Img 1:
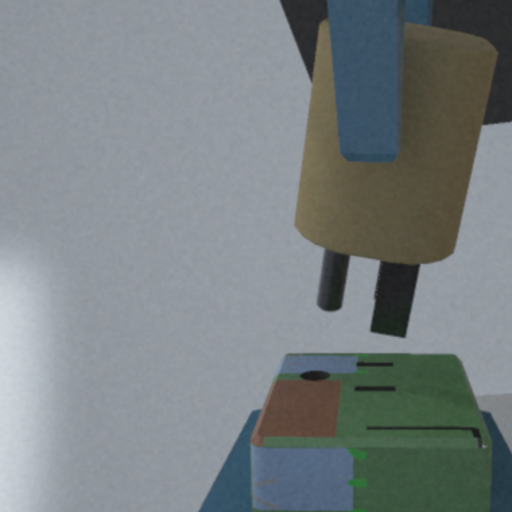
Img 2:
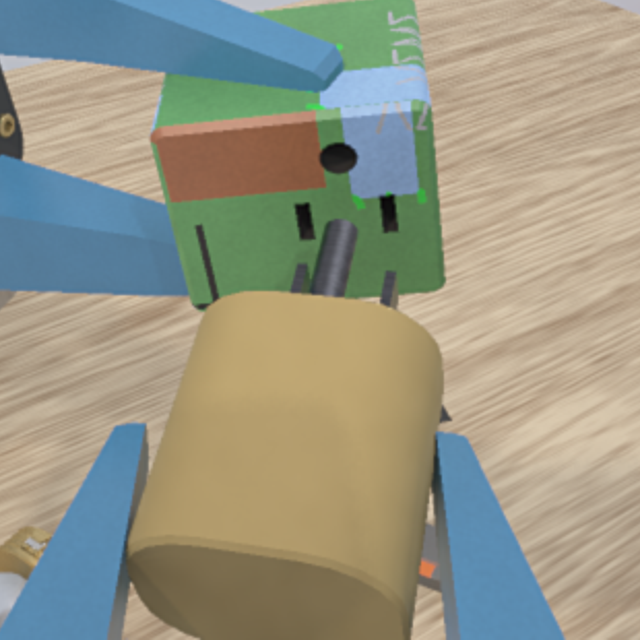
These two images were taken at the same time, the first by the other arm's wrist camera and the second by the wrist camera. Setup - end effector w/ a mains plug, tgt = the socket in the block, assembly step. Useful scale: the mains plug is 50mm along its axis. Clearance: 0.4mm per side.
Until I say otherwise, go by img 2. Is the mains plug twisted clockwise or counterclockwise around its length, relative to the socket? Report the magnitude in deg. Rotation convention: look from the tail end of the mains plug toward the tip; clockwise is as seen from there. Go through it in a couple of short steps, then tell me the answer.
Across its tip, its midline runs from [296, 251] to [396, 260]
Matched to the socket, that would run from [296, 253] to [395, 259]
So it's rolled about 2° clockwise
Final answer: 2 degrees clockwise
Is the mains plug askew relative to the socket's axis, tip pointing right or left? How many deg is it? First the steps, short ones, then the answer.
Tip at [345, 256]
50 mm back along its center line: [264, 608]
If it were straight, that would be at [354, 572]
The difference has a component of 92.9 px left
At about 9.5 px/mm, that's 92.9 / 9.5 = 9.8 mm
Its tail end leans asin(9.8 / 50) = 11° that way, so its tip points right
Final answer: 11 degrees right
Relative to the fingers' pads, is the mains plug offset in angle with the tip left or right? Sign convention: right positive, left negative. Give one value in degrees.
+11
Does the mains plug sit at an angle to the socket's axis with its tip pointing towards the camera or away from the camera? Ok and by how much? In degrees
10 degrees towards
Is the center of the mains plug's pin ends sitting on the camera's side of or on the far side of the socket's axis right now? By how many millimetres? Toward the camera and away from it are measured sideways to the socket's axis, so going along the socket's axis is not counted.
2.5 mm to the far side
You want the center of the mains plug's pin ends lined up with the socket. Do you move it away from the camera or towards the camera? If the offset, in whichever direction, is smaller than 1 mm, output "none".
Towards
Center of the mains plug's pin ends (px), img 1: [360, 312]
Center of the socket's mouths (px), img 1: [347, 375]
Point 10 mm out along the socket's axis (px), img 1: [346, 322]
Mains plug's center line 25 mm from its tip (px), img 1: [383, 182]
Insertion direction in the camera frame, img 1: [0.00, 0.99, 0.15]
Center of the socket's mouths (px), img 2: [343, 190]
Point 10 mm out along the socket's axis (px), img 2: [344, 233]
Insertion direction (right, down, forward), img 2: [0.02, -0.56, 0.83]
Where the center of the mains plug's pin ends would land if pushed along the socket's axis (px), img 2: [344, 204]
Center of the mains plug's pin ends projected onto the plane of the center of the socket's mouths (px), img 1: [360, 376]
